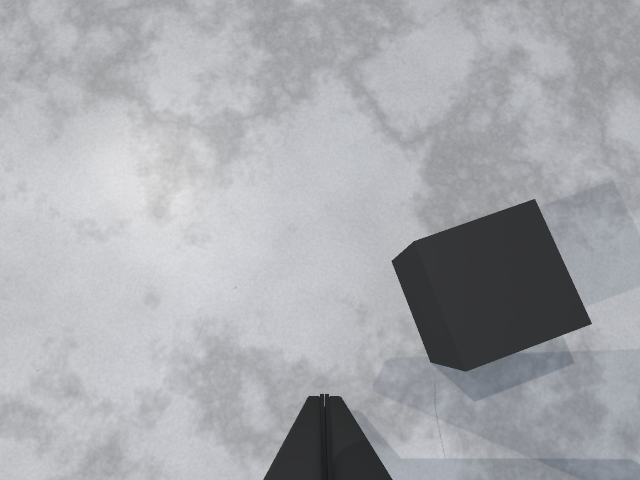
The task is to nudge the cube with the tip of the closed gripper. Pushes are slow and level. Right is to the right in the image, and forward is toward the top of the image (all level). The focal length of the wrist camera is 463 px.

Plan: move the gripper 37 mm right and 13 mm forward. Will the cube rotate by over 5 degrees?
Yes

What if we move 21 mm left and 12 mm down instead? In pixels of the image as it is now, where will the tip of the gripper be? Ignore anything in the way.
(241, 399)

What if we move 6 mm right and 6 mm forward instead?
(349, 378)
